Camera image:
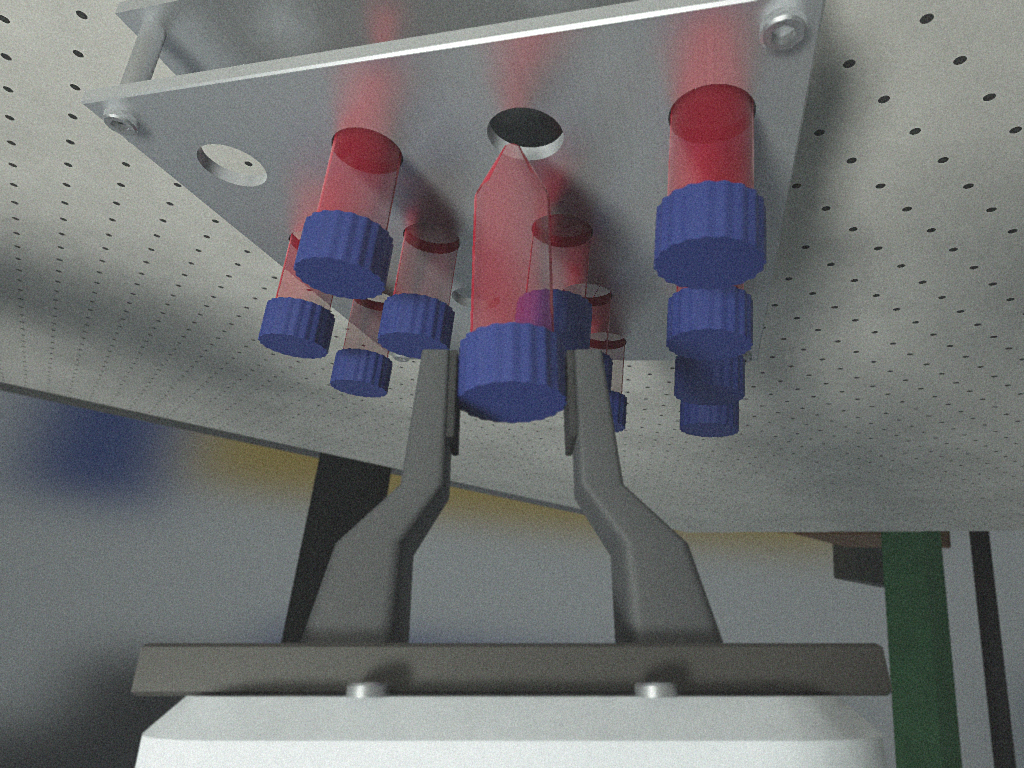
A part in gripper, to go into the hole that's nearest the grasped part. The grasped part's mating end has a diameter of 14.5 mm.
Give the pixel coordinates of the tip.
[512, 150]
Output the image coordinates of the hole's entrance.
[525, 135]
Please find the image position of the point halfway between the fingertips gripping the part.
[511, 363]
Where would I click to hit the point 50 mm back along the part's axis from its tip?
[512, 377]
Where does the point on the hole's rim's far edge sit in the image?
[521, 159]
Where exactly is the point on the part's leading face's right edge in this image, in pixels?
[521, 150]
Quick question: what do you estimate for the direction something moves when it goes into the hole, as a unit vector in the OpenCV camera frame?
[0.11, -0.95, 0.31]
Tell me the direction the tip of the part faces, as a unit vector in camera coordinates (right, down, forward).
[0.00, -0.91, 0.41]
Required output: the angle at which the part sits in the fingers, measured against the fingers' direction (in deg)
0°
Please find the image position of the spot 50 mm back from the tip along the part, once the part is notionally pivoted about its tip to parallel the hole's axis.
[480, 387]
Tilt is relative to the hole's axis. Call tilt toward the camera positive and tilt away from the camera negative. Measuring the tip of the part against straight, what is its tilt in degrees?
-7°
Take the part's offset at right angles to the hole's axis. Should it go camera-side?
Yes.
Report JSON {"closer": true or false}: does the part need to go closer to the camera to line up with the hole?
{"closer": true}
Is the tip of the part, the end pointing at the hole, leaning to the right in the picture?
No
